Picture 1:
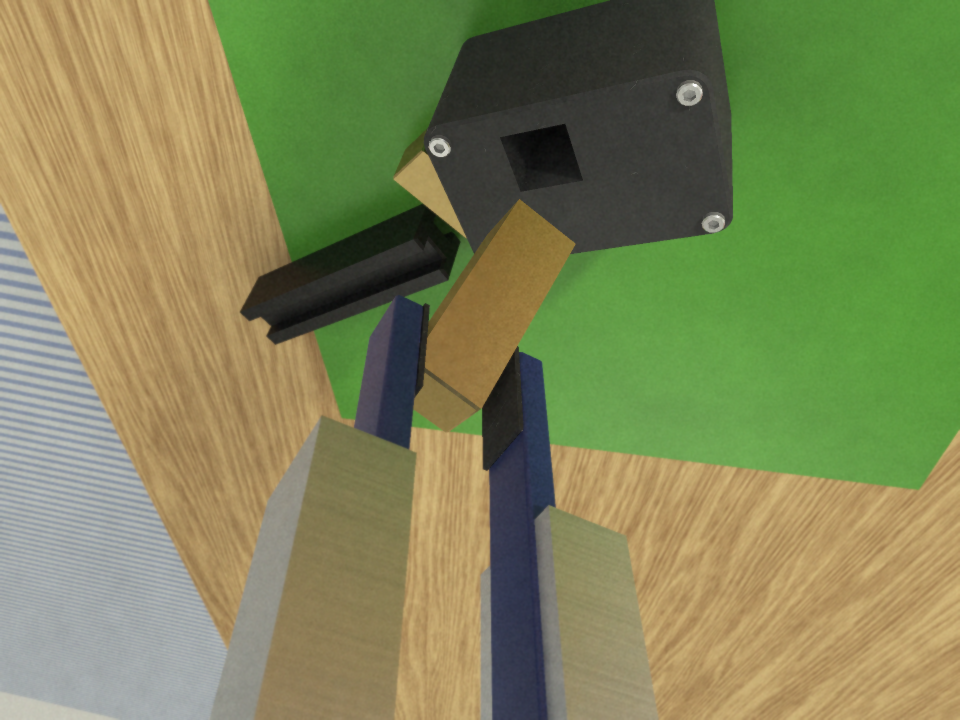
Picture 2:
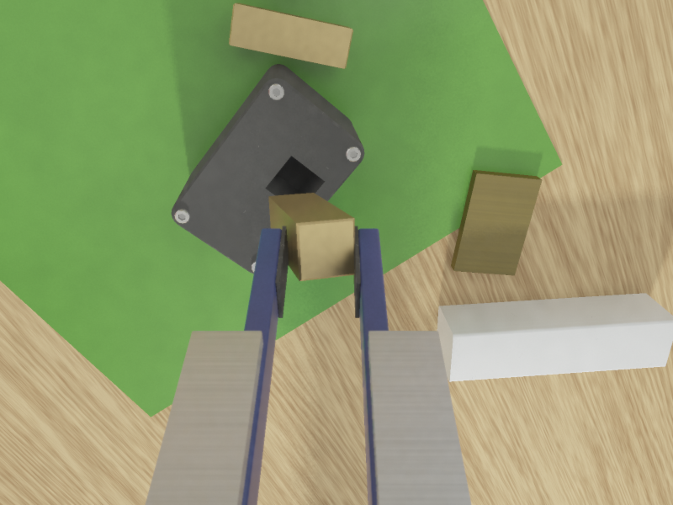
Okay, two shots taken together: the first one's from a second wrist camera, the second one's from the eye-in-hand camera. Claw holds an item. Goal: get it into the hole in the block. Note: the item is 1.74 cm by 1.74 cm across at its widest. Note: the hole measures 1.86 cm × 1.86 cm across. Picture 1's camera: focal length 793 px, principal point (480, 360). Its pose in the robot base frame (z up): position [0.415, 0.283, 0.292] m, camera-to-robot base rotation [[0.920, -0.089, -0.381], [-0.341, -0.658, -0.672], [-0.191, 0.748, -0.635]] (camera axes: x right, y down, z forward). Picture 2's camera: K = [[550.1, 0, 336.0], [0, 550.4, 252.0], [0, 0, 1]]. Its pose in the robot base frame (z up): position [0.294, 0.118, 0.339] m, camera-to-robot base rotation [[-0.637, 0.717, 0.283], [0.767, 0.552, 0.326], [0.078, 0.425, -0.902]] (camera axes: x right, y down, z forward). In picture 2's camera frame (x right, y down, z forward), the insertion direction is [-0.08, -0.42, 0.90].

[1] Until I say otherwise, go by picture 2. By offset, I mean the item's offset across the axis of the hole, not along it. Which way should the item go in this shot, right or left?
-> It should go right.

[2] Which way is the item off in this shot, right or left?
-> It's off to the left.

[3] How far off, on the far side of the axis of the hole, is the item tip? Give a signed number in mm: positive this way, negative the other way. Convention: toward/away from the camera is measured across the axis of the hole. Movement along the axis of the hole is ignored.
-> 1.6

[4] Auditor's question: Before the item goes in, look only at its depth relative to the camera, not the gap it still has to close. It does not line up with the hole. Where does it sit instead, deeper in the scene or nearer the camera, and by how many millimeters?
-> Deeper in the scene, 1.6 mm

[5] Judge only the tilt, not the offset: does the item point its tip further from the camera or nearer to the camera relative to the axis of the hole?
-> Further

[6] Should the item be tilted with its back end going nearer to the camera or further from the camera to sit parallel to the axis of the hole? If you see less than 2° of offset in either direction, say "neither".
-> Further

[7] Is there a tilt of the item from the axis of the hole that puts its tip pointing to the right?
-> No
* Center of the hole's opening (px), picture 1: (541, 159)
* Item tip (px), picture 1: (531, 237)
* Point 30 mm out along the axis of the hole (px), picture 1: (525, 228)
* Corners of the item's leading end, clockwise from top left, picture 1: (521, 200), (573, 241), (540, 271), (491, 233)
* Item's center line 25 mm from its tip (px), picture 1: (488, 306)
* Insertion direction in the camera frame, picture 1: [0.19, -0.75, 0.64]
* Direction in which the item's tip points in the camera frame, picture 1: [0.43, -0.72, 0.54]
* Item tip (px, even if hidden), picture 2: (292, 216)
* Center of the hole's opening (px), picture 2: (295, 184)
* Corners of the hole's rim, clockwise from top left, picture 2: (291, 155), (325, 181), (298, 212), (265, 188)
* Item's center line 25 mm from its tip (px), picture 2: (306, 230)
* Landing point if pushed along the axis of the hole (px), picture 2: (291, 188)
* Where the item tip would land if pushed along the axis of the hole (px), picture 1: (549, 158)
